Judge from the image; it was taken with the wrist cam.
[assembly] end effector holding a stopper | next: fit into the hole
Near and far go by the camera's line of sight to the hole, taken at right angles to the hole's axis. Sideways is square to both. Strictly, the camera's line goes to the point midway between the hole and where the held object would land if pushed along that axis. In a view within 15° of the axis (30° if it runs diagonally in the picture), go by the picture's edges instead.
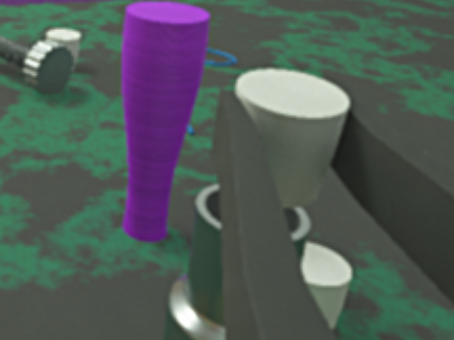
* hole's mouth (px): [251, 210]
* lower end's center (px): [273, 183]
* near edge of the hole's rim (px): [247, 234]
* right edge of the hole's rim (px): [301, 222]
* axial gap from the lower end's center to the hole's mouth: 10.1 mm
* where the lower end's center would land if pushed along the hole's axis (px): [268, 216]
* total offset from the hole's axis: 4.5 mm
